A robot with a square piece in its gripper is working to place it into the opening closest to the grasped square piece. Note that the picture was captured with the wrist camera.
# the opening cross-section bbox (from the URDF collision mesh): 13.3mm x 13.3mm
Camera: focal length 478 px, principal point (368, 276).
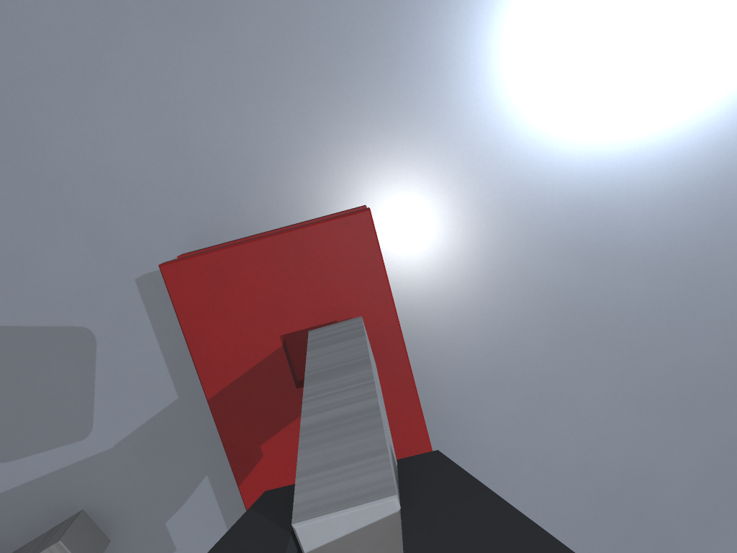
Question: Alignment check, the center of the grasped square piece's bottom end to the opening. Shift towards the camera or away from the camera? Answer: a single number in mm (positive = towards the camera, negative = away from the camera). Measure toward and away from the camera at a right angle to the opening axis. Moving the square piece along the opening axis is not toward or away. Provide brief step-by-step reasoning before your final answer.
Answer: Tip at (342, 347), opening at (316, 354)
Gap along the axis ≈ 2.2 mm
Pushed straight in, it lands at (342, 343)
Its miss has a component of 11.6 px towards the camera
Scale that way ≈ 4.19 px/mm
Offset = 11.6 / 4.19 = 2.8 mm
Answer: -2.8
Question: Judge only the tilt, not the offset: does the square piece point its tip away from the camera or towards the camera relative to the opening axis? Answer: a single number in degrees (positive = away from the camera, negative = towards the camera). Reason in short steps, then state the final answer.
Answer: Tip at (342, 347)
50 mm back along its center line: (356, 520)
If it were straight, that would be at (349, 485)
The difference has a component of 36.0 px away from the camera
At about 7.33 px/mm, that's 36.0 / 7.33 = 4.9 mm
Its rear end leans asin(4.9 / 50) = 6° that way, so its tip points towards the camera
Answer: -6
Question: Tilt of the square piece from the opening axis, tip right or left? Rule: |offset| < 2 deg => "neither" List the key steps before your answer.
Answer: Tip at (342, 347)
50 mm back along its center line: (356, 520)
If it were straight, that would be at (349, 485)
The difference has a component of 9.0 px right
At about 8.19 px/mm, that's 9.0 / 8.19 = 1.1 mm
Its rear end leans asin(1.1 / 50) = 1° that way, so its tip points left
Answer: neither
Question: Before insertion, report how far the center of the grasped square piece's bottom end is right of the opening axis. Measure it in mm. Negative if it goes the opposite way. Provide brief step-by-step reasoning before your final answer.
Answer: Tip at (342, 347), opening at (316, 354)
Gap along the axis ≈ 2.2 mm
Pushed straight in, it lands at (342, 343)
Its miss has a component of 25.9 px right
Scale that way ≈ 4.41 px/mm
Offset = 25.9 / 4.41 = 5.9 mm
Answer: 5.9
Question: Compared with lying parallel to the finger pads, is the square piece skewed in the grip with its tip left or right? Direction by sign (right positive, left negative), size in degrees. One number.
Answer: -4
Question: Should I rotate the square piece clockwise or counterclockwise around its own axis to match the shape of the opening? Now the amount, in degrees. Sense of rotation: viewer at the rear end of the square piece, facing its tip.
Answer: 1 deg clockwise
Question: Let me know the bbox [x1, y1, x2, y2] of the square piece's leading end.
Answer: [308, 315, 375, 377]
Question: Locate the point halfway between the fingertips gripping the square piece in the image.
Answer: (359, 492)
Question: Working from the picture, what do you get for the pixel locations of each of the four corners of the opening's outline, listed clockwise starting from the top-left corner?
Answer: (279, 335), (336, 320), (351, 373), (296, 388)
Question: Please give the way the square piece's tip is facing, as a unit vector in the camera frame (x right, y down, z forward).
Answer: [-0.08, -0.29, 0.95]
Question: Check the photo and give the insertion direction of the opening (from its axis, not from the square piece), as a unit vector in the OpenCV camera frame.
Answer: [-0.07, -0.19, 0.98]
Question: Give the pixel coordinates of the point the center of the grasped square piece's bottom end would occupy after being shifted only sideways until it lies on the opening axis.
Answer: (315, 358)
